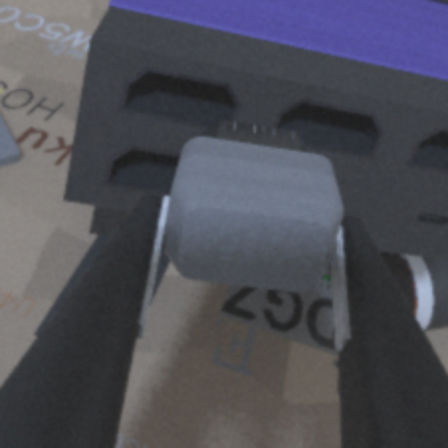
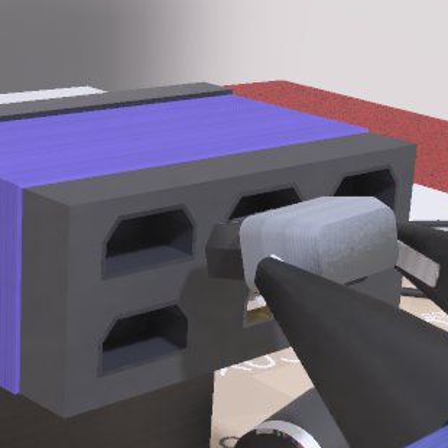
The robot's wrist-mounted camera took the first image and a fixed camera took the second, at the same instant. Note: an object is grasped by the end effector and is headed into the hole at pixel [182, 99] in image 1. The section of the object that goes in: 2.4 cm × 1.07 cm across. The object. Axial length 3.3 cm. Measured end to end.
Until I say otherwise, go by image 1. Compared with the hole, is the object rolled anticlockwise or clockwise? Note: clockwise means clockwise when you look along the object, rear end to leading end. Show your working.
Across its leading end, its midline runs from (198, 139) to (308, 156)
Matched to the hole, that would run from (198, 136) to (308, 159)
So it's rolled about 3° anticlockwise
Final answer: Anticlockwise
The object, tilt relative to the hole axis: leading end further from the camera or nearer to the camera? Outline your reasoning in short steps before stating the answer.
If it were straight, the object would be seen about 40° from end-on
It's seen about 27° from end-on
Its rear end leans 40 - 27 = 13° nearer to the camera, so its leading end points further from the camera
Final answer: Further
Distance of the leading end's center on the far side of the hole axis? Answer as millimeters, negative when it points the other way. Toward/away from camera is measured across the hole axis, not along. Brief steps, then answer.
Image 1: leading end at (254, 148), hole at (182, 99)
Image 2: leading end at (246, 240), hole at (150, 239)
Let g be the gap along the axis, d the offset away from image 1's camera, and s the offset to the right in image 1
s ≈ 16.9 mm
In image 1 it looks 7.1 mm out along the axis: 0.59 g + 0.8 d - 0.09 s = 7.1
In image 2 it looks -7.2 mm across the axis (down is positive): 0.85 d - 0.52 s = -7.2
Solving: g = 12.1 mm, d = 1.9 mm
Final answer: +1.9
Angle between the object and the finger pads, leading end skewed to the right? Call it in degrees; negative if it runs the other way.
+2
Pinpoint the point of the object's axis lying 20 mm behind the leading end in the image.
(253, 201)
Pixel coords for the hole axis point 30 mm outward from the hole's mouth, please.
(158, 200)
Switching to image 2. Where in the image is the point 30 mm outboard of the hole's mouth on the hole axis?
(249, 277)
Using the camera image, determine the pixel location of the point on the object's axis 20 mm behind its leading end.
(312, 244)
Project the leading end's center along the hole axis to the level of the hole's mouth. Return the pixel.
(208, 227)
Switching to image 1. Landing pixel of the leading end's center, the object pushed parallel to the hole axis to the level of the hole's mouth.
(255, 113)
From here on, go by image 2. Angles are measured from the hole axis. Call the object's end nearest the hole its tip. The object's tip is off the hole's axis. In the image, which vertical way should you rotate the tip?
Up
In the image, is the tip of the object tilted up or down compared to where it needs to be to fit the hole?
down
